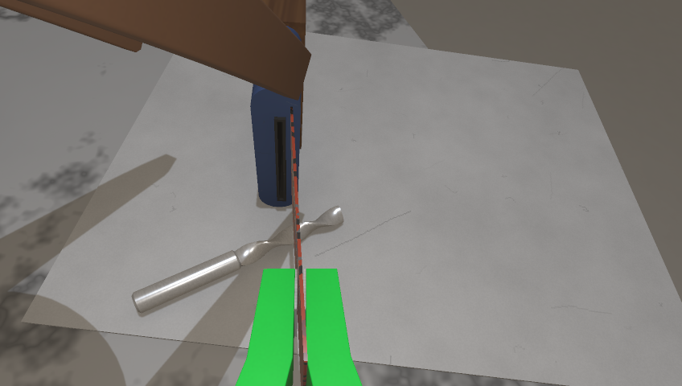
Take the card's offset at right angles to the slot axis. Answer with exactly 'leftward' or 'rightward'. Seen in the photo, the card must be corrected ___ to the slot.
leftward

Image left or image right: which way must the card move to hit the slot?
Image left

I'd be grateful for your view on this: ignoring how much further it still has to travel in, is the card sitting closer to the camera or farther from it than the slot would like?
closer

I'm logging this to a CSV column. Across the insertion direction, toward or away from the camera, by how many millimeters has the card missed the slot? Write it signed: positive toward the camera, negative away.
25.0

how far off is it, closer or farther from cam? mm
closer, 25.0 mm

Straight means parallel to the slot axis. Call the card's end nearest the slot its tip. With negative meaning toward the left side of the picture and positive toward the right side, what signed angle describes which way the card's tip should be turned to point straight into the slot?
+4°

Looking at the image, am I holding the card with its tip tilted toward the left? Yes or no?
Yes
